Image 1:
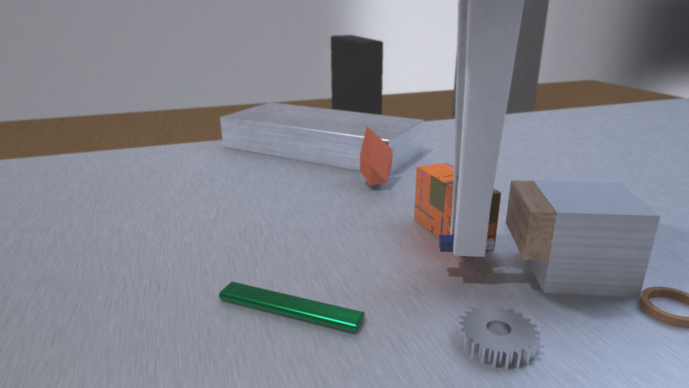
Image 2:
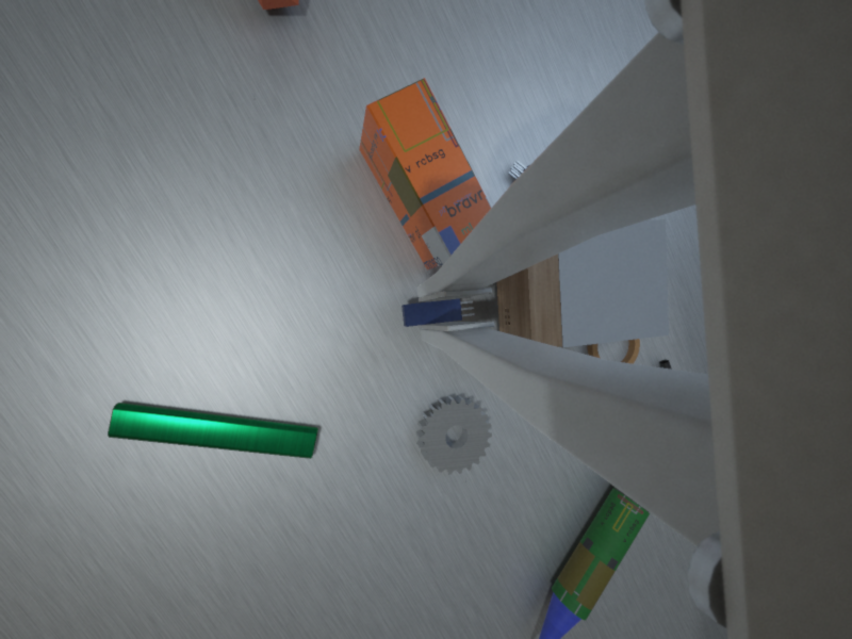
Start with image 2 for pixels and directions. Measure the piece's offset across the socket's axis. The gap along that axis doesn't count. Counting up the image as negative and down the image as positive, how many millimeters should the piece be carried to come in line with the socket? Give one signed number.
+5 mm

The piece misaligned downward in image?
No

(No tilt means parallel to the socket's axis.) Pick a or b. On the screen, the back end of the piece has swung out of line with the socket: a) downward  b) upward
a

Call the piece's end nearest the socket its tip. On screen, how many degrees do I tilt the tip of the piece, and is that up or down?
2°, down

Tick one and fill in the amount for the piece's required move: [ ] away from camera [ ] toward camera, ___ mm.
Toward camera, 7 mm

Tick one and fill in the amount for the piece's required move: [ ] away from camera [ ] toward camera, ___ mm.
Toward camera, 7 mm

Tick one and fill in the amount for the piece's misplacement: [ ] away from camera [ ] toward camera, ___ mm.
Away from camera, 7 mm
